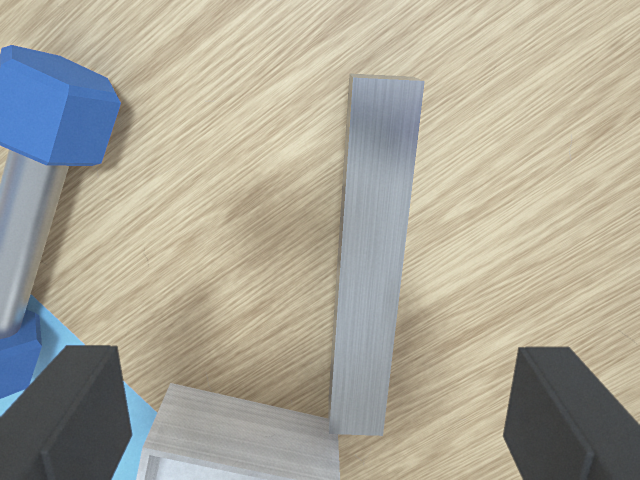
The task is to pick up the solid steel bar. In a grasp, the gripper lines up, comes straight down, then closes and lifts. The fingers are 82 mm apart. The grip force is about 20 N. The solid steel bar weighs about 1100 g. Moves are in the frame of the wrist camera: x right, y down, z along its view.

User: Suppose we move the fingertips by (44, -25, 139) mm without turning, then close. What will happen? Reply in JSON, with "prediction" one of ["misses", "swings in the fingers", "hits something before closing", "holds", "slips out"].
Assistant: {"prediction": "holds"}

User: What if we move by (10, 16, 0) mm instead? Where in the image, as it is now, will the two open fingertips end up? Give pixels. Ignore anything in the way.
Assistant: (173, 465) and (557, 466)

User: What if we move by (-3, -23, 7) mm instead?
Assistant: (123, 281) and (483, 282)

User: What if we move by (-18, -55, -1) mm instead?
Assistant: (39, 134) and (426, 135)

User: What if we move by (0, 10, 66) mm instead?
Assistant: (199, 362) and (437, 363)

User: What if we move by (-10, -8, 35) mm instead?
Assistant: (138, 324) and (427, 325)

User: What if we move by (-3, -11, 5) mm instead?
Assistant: (121, 337) and (489, 339)
